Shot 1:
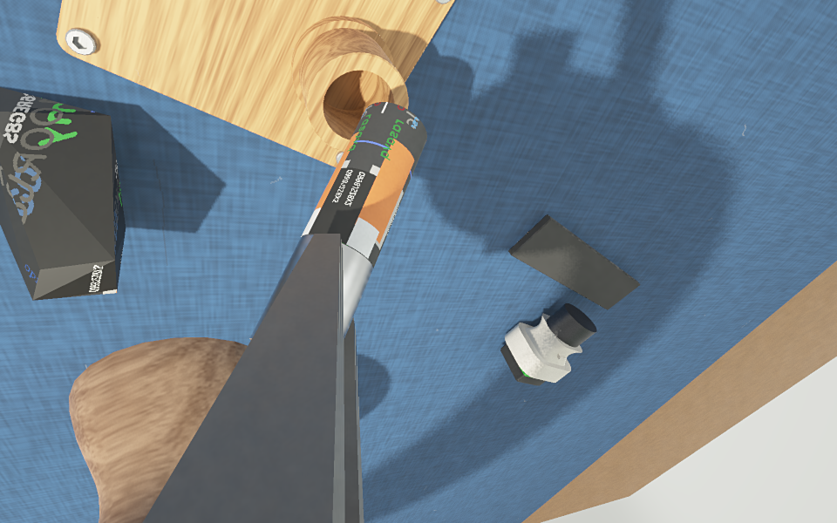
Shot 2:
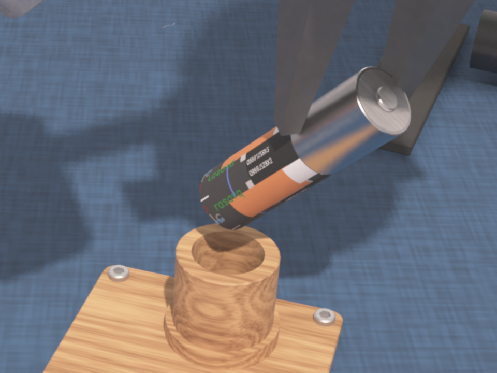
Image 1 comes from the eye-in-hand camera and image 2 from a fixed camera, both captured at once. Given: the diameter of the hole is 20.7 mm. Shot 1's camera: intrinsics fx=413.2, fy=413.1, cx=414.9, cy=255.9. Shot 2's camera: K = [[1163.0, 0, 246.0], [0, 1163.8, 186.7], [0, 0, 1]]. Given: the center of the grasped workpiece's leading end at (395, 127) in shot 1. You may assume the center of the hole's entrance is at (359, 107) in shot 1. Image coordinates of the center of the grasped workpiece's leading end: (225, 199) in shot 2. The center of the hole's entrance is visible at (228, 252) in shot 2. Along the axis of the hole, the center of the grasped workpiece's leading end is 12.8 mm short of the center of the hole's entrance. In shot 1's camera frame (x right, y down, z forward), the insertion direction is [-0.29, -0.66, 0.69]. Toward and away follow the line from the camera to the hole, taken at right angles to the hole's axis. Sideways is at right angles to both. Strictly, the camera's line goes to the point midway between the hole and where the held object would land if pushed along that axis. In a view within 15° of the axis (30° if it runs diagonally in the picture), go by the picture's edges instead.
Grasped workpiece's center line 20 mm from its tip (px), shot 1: (368, 186)
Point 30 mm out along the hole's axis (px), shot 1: (383, 159)
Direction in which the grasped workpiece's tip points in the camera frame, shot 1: [0.33, -0.87, 0.37]
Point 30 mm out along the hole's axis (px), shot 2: (235, 161)
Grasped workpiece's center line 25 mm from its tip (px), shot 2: (280, 164)
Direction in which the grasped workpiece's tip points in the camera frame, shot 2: [-0.60, 0.38, 0.70]
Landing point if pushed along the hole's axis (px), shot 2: (222, 237)
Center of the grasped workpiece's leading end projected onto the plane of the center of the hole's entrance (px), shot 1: (384, 107)
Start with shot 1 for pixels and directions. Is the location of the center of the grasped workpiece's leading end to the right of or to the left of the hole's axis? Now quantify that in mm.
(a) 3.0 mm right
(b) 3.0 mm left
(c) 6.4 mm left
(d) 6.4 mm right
d
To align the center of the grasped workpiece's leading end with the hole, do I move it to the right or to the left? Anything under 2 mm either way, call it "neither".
Left
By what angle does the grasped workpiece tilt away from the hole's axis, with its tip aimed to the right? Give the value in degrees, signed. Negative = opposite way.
41
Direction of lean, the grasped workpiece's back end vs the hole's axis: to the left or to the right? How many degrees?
41° left
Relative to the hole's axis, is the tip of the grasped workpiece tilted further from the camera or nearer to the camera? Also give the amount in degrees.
10° nearer
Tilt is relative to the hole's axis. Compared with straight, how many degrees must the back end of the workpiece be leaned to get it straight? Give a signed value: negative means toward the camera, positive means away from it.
-10°
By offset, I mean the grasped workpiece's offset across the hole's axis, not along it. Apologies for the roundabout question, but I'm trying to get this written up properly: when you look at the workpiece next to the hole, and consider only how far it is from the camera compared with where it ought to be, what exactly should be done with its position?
Move it closer to the camera
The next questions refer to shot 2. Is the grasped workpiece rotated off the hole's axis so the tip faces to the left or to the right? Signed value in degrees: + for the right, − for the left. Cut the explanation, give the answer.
-34
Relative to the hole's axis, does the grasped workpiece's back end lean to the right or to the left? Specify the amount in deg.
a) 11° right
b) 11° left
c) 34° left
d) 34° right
d
